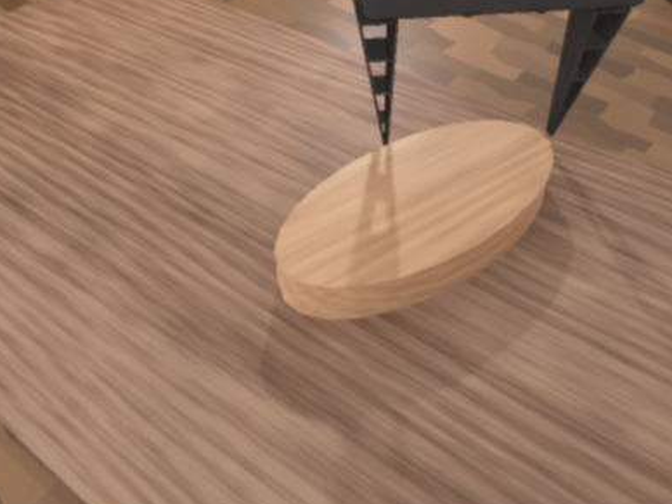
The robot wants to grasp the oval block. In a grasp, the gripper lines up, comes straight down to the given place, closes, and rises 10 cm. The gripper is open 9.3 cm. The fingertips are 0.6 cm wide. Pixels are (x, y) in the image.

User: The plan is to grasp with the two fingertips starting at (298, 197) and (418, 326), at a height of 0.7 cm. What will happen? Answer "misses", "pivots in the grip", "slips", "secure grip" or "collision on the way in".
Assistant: secure grip
